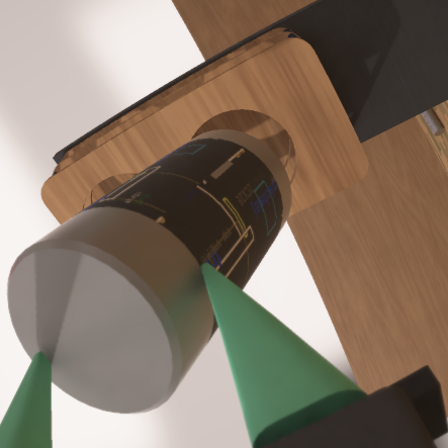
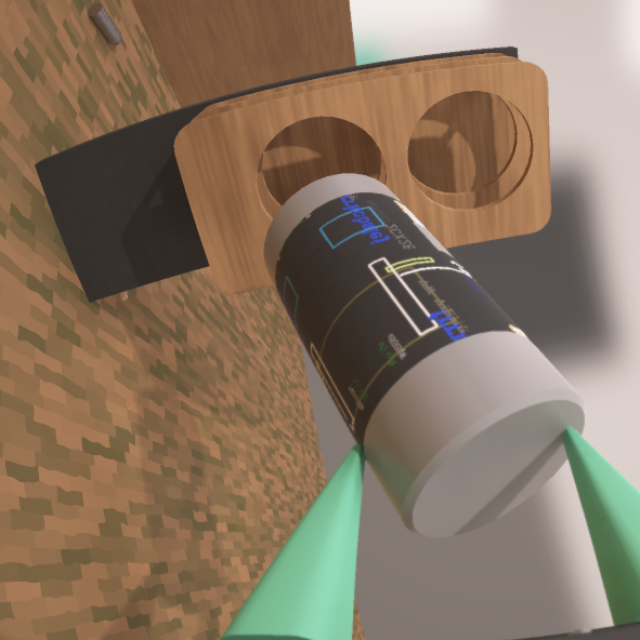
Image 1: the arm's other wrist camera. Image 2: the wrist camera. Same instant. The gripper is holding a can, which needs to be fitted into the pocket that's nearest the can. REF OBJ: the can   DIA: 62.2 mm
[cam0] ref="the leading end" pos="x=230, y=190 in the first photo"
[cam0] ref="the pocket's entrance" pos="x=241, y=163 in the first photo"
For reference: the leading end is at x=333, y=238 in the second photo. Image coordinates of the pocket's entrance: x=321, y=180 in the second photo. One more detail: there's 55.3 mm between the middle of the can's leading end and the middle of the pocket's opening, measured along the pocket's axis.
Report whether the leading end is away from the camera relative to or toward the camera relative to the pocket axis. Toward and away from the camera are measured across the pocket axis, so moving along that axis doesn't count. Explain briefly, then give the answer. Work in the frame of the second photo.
The second photo: leading end at x=333, y=238, pocket at x=321, y=180
The first photo: leading end at x=230, y=190, pocket at x=241, y=163
Let g be the gap along the axis, d the offset away from the second photo's camera, and s the offset to the right in the second photo
s ≈ 5.4 mm
In the second photo it looks 24.7 mm out along the axis: 0.29 g + 0.96 d - 0.03 s = 24.7
In the first photo it looks 12.3 mm out along the axis: 0.36 g - 0.92 d + 0.18 s = 12.3
Solving: g = 55.1 mm, d = 9.3 mm
=> away

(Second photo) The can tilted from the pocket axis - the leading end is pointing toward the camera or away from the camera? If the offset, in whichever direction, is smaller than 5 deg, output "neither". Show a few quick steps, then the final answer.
Leading end at x=333, y=238
50 mm back along its center line: x=382, y=307
If it were straight, that would be at x=336, y=294
The difference has a component of 20.4 px away from the camera
At about 2.48 px/mm, that's 20.4 / 2.48 = 8.2 mm
Its back end leans asin(8.2 / 50) = 9° that way, so its leading end points toward the camera
=> toward

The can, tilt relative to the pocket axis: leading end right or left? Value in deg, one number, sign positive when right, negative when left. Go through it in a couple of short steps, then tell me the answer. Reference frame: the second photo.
Leading end at x=333, y=238
50 mm back along its center line: x=382, y=307
If it were straight, that would be at x=336, y=294
The difference has a component of 45.6 px right
At about 2.82 px/mm, that's 45.6 / 2.82 = 16.2 mm
Its back end leans asin(16.2 / 50) = 19° that way, so its leading end points left
=> -19
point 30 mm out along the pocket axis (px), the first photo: x=244, y=183
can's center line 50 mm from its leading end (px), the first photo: x=190, y=230
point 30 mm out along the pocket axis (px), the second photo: x=320, y=199
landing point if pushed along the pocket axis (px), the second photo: x=331, y=197
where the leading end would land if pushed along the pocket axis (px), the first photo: x=227, y=152
